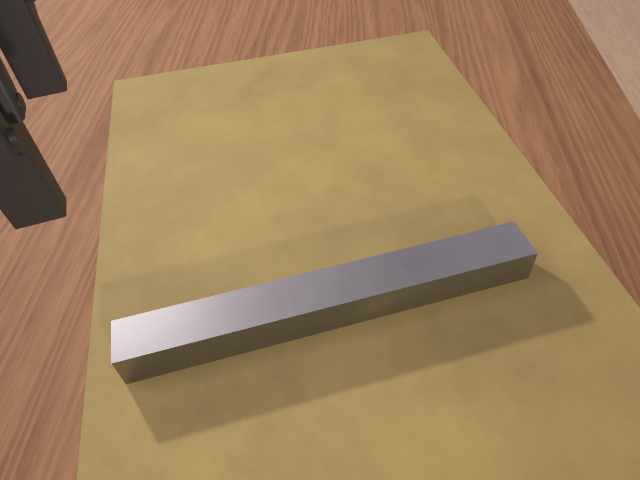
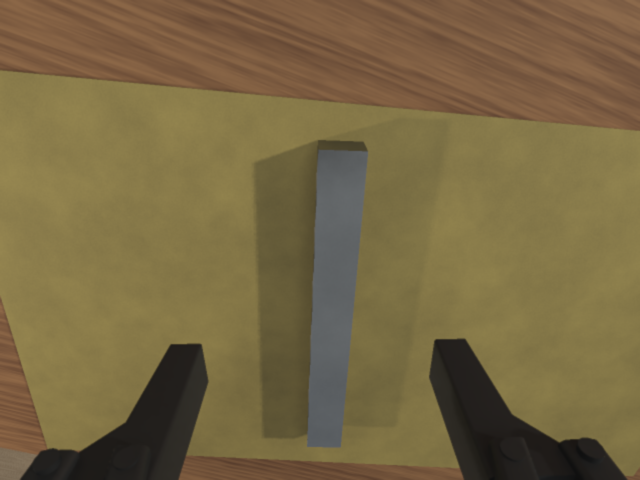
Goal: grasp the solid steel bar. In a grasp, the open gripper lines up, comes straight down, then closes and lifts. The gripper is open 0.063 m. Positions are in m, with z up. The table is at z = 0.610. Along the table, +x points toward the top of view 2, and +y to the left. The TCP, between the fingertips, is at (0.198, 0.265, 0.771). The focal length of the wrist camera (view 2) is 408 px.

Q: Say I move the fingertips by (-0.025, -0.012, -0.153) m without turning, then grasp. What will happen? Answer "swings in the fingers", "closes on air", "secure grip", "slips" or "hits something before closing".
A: swings in the fingers
